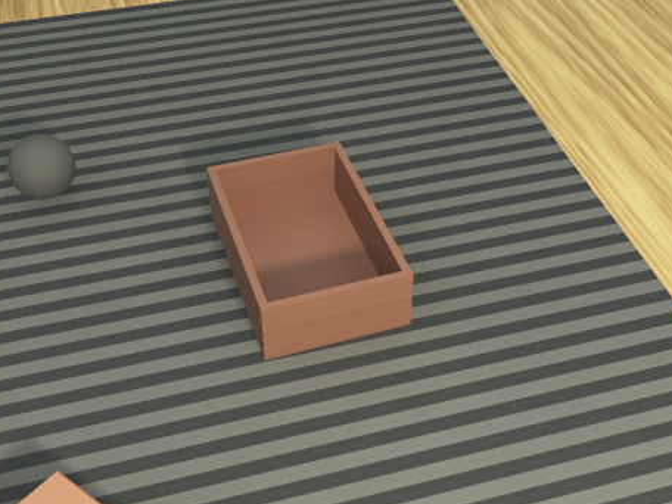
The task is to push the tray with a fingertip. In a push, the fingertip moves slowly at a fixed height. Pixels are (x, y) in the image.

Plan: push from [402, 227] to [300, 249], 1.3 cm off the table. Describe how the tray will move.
It slides along with almost no turn.
